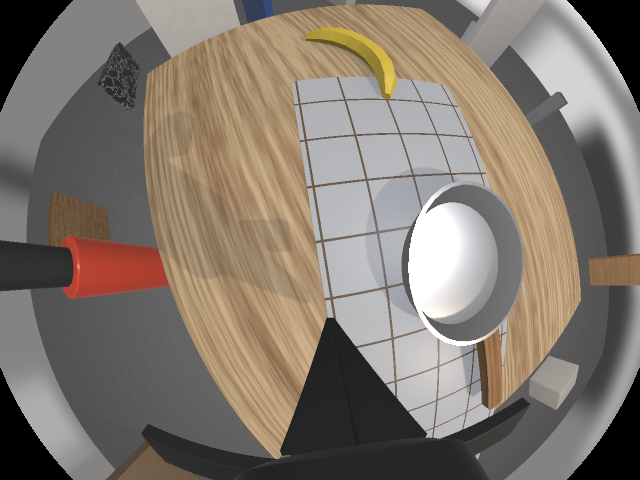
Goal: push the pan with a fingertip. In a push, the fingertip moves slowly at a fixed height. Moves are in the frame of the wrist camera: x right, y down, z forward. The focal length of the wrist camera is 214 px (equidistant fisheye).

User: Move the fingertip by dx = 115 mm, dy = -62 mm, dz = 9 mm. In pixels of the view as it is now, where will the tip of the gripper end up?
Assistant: (462, 237)

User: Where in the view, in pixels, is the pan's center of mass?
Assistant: (467, 272)

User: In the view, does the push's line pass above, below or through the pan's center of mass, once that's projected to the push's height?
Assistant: Above it

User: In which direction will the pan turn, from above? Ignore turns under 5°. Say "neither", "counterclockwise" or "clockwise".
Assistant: clockwise
